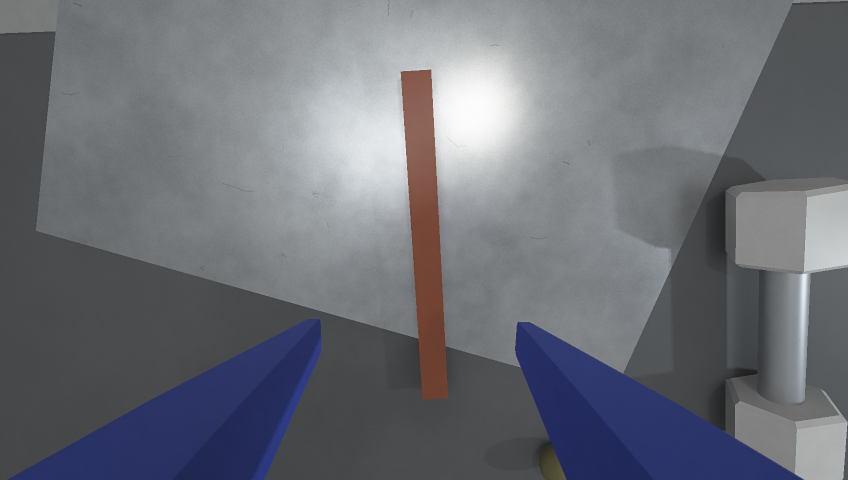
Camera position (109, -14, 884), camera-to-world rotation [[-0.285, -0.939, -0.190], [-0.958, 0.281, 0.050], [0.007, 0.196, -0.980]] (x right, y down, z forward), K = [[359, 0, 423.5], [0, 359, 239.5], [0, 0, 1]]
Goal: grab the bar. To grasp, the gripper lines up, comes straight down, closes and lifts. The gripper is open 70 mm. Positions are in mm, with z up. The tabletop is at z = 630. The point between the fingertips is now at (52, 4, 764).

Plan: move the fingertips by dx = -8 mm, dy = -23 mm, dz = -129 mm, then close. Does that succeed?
Yes.
